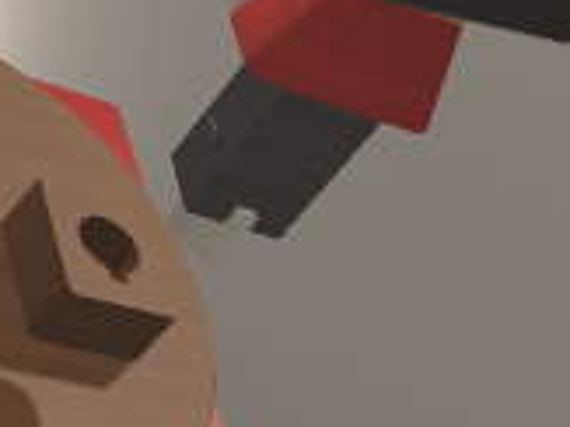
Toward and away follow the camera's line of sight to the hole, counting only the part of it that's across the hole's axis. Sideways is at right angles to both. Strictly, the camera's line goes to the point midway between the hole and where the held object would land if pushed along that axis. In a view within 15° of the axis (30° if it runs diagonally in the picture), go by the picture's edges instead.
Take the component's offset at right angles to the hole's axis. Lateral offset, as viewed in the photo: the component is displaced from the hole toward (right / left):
Right
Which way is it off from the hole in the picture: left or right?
Right
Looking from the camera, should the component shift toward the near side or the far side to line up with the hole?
Far side
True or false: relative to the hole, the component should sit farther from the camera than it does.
True
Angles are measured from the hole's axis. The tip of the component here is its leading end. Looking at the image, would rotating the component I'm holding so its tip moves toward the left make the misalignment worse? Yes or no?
No
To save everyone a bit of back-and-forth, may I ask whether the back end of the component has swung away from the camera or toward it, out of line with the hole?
Toward
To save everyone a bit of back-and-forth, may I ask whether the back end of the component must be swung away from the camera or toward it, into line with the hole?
Away
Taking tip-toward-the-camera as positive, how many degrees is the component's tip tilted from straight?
-2.3 degrees
